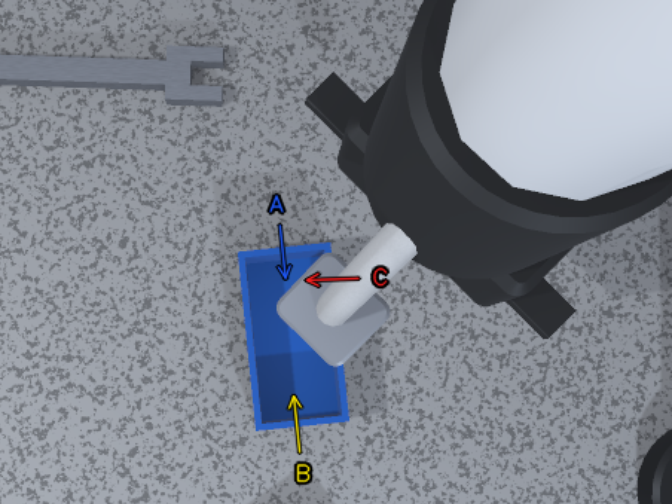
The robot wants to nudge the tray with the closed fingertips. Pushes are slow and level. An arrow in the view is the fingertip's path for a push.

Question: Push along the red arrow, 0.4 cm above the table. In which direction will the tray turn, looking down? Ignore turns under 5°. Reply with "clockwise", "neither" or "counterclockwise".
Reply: counterclockwise
